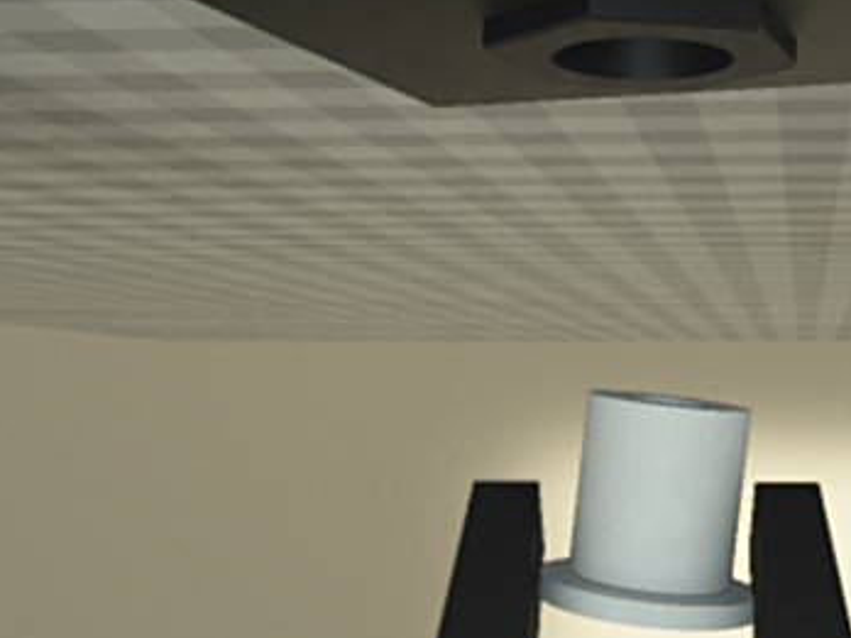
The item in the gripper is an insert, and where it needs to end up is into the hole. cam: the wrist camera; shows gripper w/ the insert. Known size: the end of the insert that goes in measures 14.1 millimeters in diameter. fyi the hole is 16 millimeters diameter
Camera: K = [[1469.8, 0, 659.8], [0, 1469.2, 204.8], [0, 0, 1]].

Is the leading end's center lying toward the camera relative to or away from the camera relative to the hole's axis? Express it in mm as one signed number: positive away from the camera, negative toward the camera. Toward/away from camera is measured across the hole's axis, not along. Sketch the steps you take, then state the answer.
Leading end at (670, 400), hole at (643, 59)
Gap along the axis ≈ 29.3 mm
Pushed straight in, it lands at (671, 67)
Its miss has a component of 7.8 px away from the camera
Scale that way ≈ 2.64 px/mm
Offset = 7.8 / 2.64 = 3.0 mm
Final answer: +3.0
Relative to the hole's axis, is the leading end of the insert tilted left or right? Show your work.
Leading end at (670, 400)
10 mm back along its center line: (656, 517)
If it were straight, that would be at (669, 519)
The difference has a component of 12.8 px left
At about 11.7 px/mm, that's 12.8 / 11.7 = 1.1 mm
Its rear end leans asin(1.1 / 10) = 6° that way, so its leading end points right
Final answer: Right
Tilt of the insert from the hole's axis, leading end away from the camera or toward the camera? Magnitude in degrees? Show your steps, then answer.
If it were straight, the insert would be seen about 90° from end-on
It's seen about 94° from end-on
Its rear end leans 94 - 90 = 4° away from the camera, so its leading end points toward the camera
Final answer: Toward, 4°
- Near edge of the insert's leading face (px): (670, 406)
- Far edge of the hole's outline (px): (643, 80)
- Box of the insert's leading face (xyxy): [589, 390, 751, 412]
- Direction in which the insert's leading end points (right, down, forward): [0.12, -0.99, 0.06]
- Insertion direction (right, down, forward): [0.01, -0.99, 0.14]
